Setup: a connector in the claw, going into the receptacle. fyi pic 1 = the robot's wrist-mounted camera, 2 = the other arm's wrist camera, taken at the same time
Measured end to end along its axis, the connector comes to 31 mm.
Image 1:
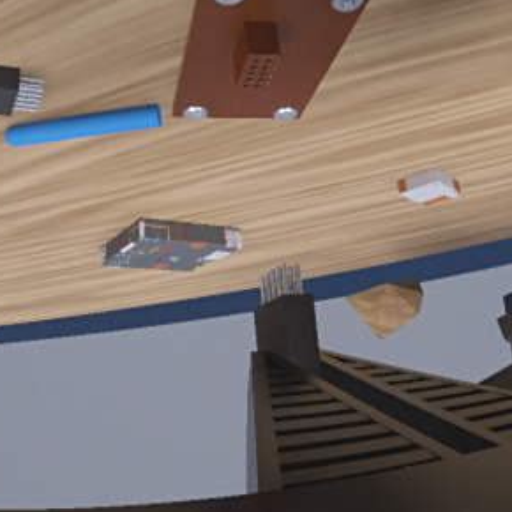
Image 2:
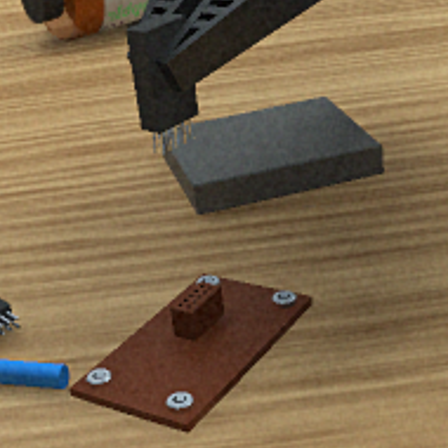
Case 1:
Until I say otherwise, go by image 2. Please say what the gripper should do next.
Turn the connector 10° counterclockwise, as seen from its rear end. Then guide it straight in.

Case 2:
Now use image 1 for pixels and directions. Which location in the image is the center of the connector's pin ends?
(278, 270)

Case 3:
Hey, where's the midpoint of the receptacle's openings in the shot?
(257, 74)

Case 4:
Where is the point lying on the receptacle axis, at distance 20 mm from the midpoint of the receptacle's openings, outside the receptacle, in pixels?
(267, 161)

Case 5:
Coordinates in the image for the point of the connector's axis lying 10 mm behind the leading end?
(284, 322)

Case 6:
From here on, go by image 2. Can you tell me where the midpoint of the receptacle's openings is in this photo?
(195, 295)

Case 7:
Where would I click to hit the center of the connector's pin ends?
(173, 145)

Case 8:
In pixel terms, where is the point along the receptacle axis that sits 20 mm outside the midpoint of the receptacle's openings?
(185, 227)

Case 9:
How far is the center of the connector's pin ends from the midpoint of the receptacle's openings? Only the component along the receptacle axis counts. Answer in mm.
42 mm

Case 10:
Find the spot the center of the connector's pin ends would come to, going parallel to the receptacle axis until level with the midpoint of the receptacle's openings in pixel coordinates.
(195, 295)

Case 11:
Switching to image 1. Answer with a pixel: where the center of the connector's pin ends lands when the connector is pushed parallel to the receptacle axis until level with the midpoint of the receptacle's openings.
(257, 74)
